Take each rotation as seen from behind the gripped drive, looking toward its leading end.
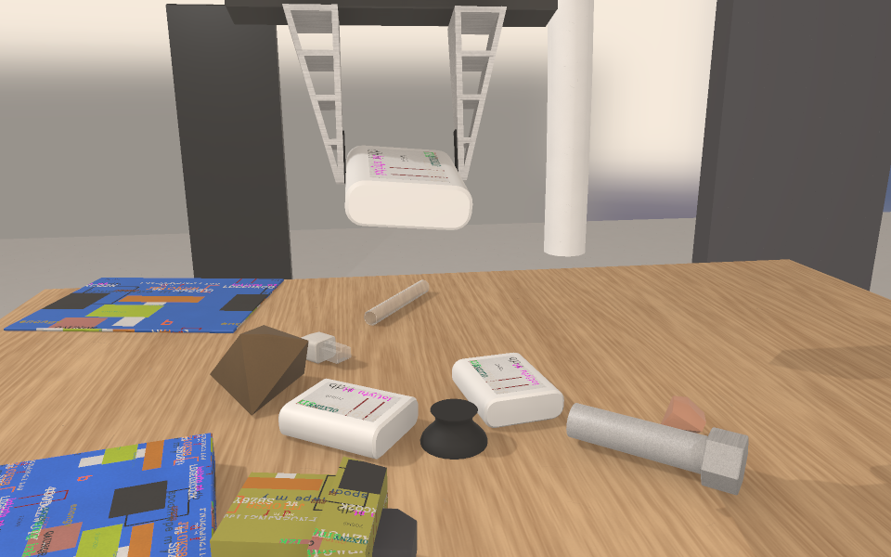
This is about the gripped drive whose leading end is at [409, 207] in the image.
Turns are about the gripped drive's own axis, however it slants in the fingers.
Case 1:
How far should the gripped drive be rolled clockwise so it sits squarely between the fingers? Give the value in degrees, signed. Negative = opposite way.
5
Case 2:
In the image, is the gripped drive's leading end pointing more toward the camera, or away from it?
toward
